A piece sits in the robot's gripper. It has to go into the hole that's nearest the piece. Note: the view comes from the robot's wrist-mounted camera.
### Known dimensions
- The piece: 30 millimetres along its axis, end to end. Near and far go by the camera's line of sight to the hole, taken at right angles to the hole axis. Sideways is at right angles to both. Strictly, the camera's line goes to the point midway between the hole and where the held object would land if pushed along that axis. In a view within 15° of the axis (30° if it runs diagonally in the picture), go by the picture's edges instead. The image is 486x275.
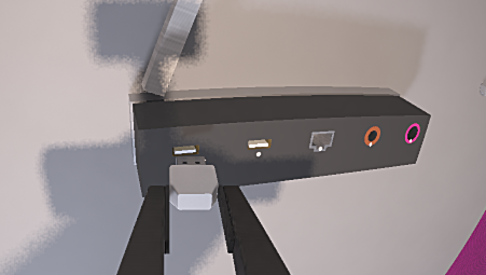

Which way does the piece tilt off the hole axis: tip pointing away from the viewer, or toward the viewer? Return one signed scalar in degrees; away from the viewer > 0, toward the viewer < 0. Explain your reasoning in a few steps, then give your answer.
If it were straight, the piece would be seen about 33° from end-on
It's seen about 29° from end-on
Its back end leans 33 - 29 = 4° toward the viewer, so its tip points away from the viewer
So: +4
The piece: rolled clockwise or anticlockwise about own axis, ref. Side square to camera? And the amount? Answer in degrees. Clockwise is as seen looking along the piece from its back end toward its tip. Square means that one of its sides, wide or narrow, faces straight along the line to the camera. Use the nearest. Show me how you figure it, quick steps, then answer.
Across its tip, its midline runs from (176, 160) to (204, 160)
Square to the camera, that would run from (176, 162) to (204, 159)
So it's rolled about 7° clockwise
So: 7° clockwise
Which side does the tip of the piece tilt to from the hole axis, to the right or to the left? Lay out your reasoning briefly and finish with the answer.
Tip at (190, 160)
30 mm back along its center line: (194, 201)
If it were straight, that would be at (208, 202)
The difference has a component of 12.8 px to the left
At about 2.8 px/mm, that's 12.8 / 2.8 = 4.6 mm
Its back end leans asin(4.6 / 30) = 9° that way, so its tip points to the right
So: Right
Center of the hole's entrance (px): (185, 150)
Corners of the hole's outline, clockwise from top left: (172, 147), (199, 145), (198, 154), (172, 156)
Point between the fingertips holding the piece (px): (193, 191)
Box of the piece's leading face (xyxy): [176, 156, 204, 165]
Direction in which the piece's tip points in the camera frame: [0.00, -0.52, 0.86]
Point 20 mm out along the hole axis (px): (196, 174)
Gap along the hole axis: 8.9 mm
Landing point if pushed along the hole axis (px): (185, 150)
